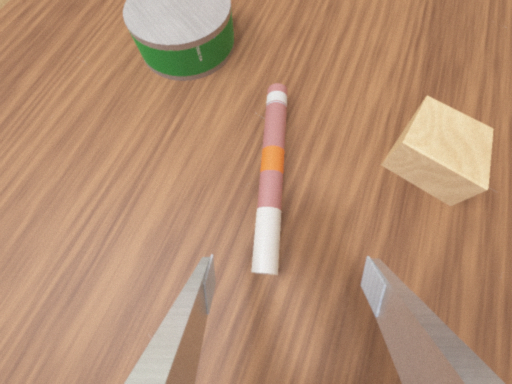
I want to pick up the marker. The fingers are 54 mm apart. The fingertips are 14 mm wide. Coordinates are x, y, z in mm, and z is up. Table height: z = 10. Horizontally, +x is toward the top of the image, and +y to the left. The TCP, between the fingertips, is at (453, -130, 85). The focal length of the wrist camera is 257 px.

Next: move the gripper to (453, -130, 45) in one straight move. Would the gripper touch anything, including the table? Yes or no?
No

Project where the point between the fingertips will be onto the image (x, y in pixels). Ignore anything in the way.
(280, 275)

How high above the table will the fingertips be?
35 mm

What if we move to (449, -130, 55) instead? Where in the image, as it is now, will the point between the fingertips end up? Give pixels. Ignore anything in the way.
(282, 282)

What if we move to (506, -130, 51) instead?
(278, 175)

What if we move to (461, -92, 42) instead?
(209, 259)

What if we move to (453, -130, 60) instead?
(283, 273)
